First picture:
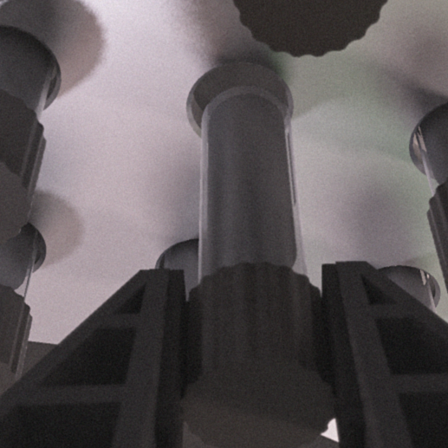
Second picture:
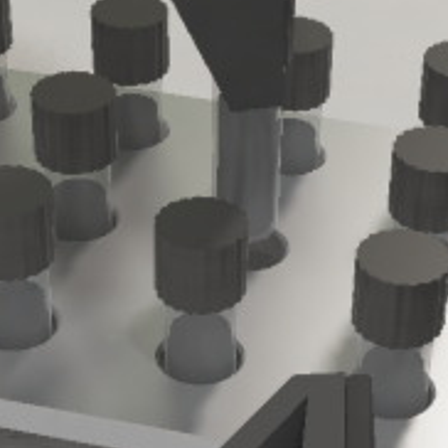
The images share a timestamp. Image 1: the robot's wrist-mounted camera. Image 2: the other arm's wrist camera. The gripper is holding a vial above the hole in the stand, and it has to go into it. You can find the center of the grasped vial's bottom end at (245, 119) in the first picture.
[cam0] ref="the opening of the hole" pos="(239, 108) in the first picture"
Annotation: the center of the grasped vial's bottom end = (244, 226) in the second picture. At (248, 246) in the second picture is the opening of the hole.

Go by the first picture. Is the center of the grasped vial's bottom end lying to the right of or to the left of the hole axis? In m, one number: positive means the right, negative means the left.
0.001
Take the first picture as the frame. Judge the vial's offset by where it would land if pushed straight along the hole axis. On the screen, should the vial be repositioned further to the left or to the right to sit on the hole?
It should be repositioned further to the left.
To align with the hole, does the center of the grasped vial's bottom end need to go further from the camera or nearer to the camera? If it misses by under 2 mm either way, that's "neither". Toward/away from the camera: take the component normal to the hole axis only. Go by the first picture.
neither
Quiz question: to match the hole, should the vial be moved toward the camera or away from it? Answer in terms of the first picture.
Away from it
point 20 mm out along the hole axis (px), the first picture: (242, 189)
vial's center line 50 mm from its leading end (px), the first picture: (257, 380)
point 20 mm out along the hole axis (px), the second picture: (250, 163)
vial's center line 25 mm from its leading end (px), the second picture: (247, 120)
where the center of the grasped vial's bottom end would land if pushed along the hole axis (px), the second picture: (244, 243)
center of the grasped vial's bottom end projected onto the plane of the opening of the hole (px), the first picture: (245, 103)
